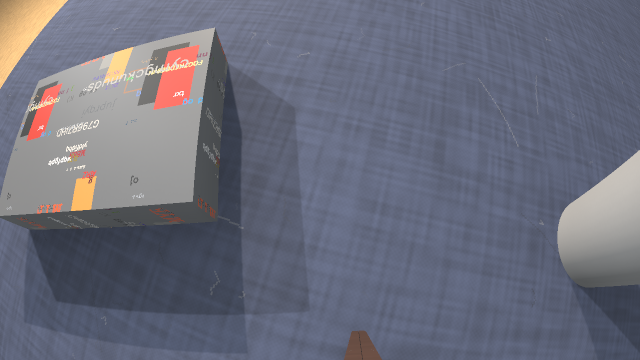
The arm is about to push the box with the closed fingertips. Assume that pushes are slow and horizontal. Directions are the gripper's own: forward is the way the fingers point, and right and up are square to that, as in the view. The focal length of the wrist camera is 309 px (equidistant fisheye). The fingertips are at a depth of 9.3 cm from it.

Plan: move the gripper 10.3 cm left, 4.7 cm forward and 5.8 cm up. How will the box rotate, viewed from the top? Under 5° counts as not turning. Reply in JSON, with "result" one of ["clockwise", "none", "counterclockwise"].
{"result": "counterclockwise"}
